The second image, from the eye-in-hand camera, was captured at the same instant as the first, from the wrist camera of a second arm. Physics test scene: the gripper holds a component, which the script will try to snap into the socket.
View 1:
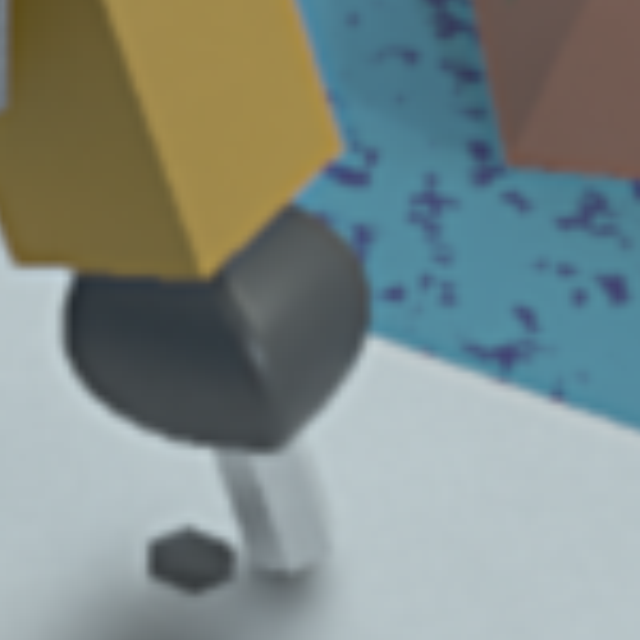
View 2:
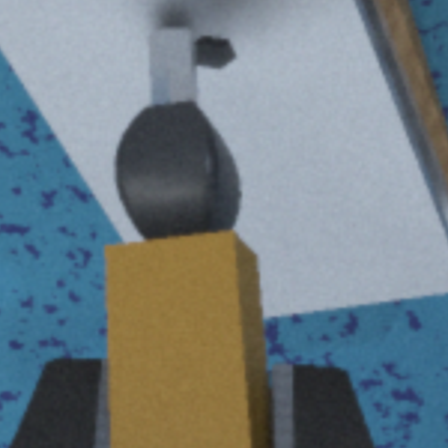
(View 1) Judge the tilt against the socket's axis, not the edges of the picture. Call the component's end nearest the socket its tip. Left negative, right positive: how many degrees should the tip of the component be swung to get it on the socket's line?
-22°
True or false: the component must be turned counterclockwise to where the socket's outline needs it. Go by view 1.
True
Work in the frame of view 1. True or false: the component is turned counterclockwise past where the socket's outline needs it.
False
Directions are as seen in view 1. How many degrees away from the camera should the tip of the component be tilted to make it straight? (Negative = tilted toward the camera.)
10°
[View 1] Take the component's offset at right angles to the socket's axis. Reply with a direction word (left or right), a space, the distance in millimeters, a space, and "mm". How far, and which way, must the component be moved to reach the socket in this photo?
left 5.2 mm
